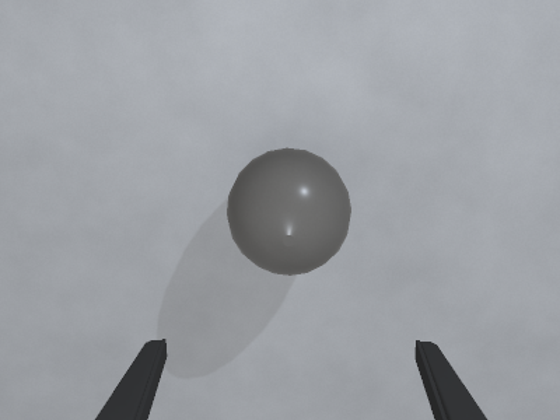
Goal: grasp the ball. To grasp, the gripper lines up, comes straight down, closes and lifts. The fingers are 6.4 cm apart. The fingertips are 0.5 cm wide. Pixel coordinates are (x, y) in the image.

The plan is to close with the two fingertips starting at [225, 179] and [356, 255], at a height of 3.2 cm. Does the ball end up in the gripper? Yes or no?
Yes
